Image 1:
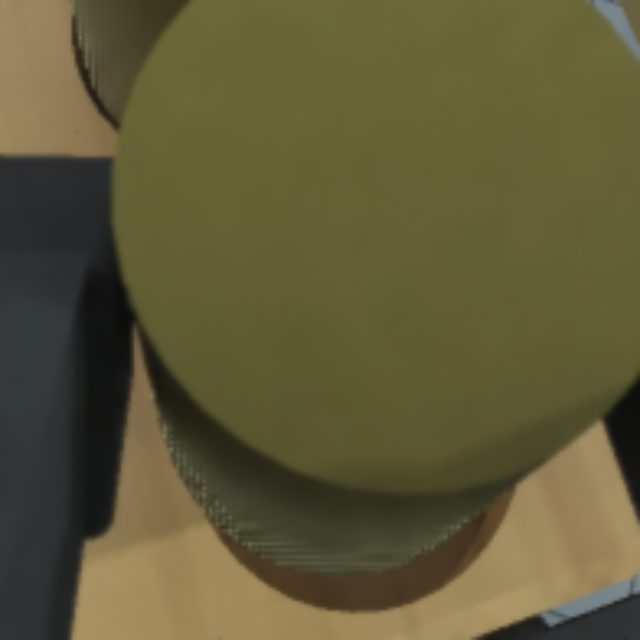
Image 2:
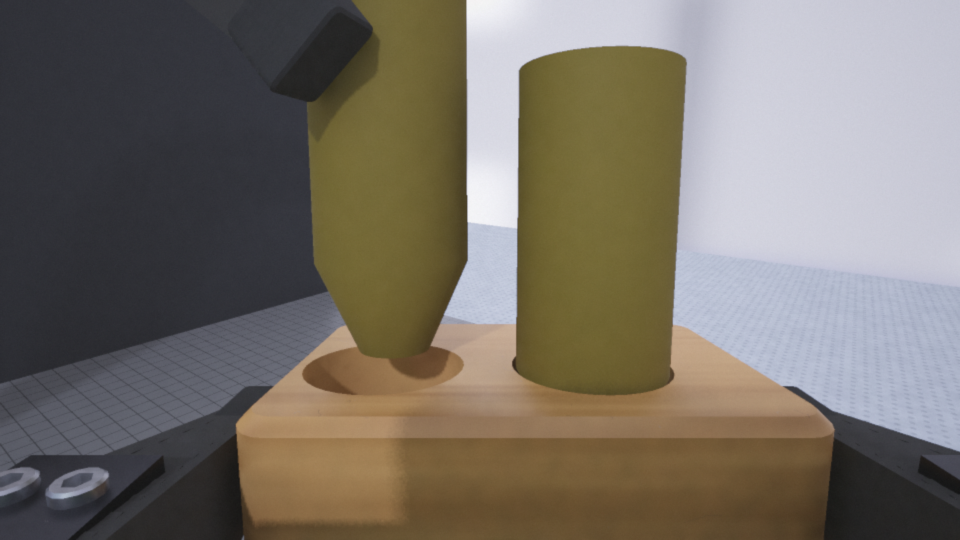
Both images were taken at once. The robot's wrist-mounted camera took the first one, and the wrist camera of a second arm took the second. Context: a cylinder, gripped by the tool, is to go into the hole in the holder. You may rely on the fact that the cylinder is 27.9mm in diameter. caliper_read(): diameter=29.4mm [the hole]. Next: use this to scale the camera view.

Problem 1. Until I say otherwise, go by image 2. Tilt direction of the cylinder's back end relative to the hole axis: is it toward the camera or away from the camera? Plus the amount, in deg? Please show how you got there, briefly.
If it were straight, the cylinder would be seen about 74° from end-on
It's seen about 74° from end-on
Its back end leans 74 - 74 = 0°
=> 0°
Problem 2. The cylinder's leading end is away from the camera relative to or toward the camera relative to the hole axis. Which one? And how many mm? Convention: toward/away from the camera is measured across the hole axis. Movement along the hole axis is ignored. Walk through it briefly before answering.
Tip at (395, 347), hole at (385, 365)
Gap along the axis ≈ 2.7 mm
Pushed straight in, it lands at (395, 361)
Its miss has a component of 3.1 px away from the camera
Scale that way ≈ 1.67 px/mm
Offset = 3.1 / 1.67 = 1.9 mm
=> Away, 1.9 mm
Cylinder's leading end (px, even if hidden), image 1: (326, 407)
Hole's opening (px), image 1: (353, 422)
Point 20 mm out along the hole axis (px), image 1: (372, 382)
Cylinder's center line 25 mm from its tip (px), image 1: (343, 353)
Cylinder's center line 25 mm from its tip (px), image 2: (391, 215)
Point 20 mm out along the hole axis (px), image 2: (382, 258)
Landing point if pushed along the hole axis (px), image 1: (324, 412)
